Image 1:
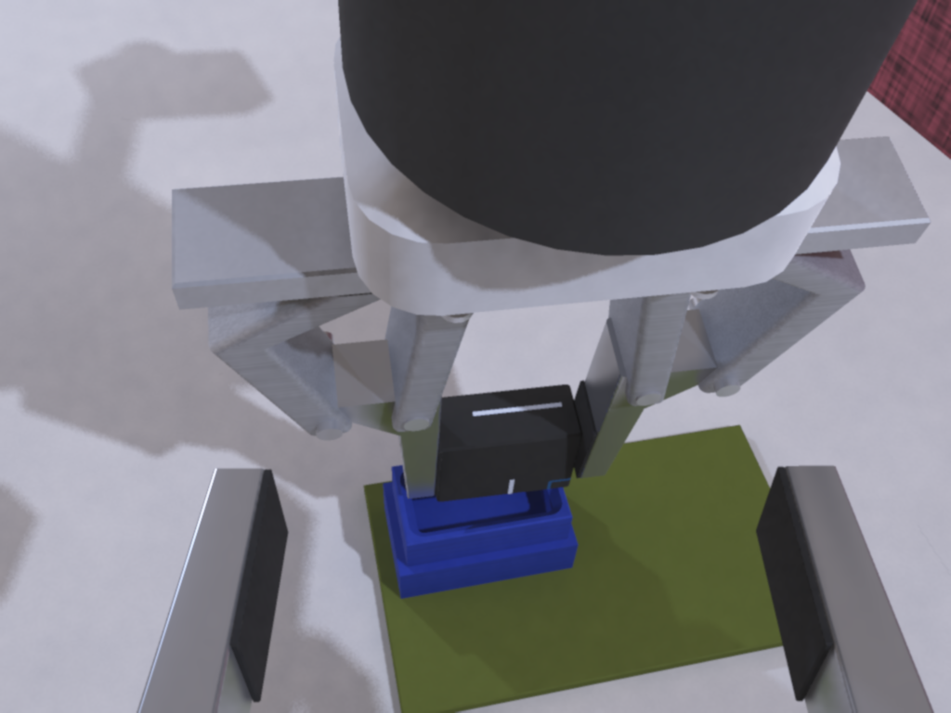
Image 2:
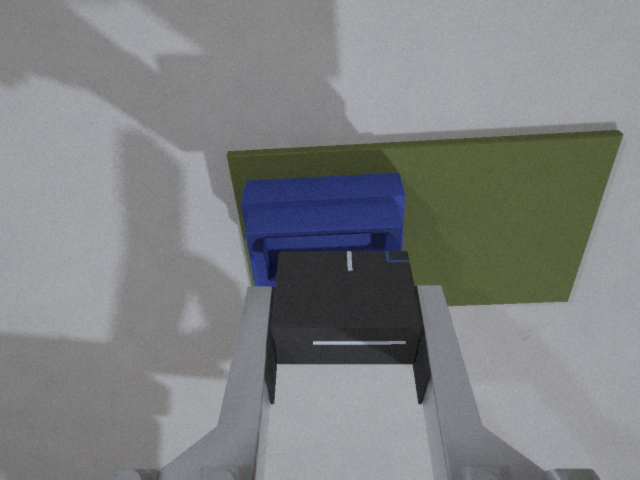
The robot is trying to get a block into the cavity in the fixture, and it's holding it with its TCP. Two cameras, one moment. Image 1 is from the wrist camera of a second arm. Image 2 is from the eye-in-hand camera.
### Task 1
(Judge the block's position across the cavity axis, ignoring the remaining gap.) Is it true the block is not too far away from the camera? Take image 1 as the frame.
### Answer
No
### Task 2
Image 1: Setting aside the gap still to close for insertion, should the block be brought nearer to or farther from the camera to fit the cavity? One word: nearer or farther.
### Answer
nearer
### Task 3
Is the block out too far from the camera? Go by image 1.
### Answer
Yes
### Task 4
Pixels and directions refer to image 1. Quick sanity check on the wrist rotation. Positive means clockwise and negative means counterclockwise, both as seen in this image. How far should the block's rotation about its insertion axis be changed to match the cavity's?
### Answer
-2.9°
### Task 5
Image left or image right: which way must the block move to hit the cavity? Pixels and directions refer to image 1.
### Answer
Image left
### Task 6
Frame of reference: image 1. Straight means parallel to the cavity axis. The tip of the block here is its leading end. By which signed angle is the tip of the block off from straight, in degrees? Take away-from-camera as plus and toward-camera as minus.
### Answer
+3.1°
